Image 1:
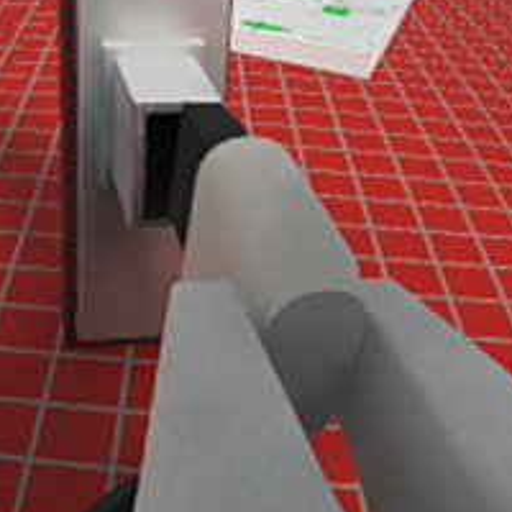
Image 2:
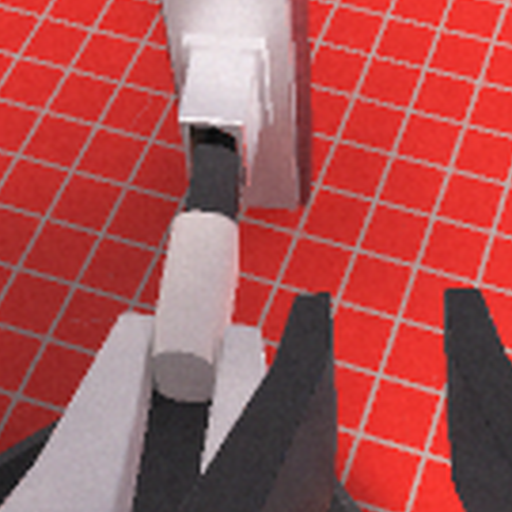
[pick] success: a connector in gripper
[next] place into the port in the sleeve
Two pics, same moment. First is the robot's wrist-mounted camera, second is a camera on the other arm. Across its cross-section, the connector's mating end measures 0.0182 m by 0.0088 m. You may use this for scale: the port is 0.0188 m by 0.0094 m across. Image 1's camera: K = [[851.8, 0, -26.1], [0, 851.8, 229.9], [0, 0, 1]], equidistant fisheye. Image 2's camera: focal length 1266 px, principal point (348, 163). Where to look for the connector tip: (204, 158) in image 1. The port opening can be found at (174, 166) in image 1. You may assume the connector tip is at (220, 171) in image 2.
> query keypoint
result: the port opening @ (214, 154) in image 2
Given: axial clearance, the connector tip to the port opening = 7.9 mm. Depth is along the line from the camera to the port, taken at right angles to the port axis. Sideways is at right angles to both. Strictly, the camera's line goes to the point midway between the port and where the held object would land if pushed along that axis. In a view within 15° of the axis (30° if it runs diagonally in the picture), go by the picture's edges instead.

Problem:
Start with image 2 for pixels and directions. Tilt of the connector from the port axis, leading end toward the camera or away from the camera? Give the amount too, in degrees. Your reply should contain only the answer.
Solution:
toward, 1°

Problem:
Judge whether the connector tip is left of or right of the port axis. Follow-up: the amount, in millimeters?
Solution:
right, 1.7 mm

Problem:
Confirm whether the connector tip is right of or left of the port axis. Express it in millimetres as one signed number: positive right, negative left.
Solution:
1.7

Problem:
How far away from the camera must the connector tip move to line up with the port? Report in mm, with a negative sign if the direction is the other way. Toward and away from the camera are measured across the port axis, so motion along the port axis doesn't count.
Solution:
5.7

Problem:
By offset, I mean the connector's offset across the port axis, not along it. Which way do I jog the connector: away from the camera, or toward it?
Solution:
away

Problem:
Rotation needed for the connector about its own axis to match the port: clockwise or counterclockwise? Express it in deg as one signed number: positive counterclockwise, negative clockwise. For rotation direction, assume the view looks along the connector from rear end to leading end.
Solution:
3

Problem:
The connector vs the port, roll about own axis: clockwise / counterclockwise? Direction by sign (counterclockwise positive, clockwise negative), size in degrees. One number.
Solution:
-3
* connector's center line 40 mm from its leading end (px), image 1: (286, 336)
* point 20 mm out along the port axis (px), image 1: (202, 235)
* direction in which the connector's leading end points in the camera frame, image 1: [0.00, -0.54, 0.84]
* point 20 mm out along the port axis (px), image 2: (200, 233)
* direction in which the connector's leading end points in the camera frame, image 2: [0.08, -0.82, 0.57]
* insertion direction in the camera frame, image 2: [0.09, -0.81, 0.59]
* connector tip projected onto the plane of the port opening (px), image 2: (225, 140)
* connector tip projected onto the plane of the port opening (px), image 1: (192, 135)

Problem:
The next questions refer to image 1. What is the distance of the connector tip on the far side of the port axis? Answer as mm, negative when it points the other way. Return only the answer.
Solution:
-3.6
